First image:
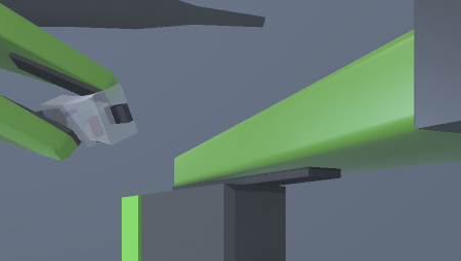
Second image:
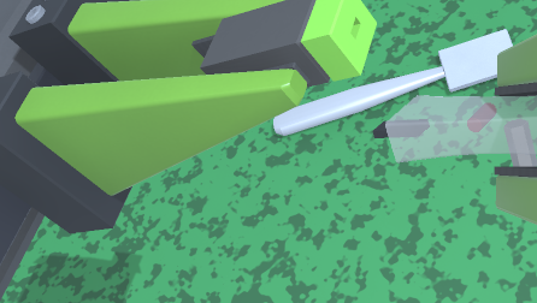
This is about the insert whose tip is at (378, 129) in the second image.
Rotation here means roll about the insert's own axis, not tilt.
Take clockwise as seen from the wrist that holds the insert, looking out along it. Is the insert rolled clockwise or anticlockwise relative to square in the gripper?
Anticlockwise
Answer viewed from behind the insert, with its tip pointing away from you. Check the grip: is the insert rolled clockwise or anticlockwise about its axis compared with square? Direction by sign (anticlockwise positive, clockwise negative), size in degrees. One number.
27
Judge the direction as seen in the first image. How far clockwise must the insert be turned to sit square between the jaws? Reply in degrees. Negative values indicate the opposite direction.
-27
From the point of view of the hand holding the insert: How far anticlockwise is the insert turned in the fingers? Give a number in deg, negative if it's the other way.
27
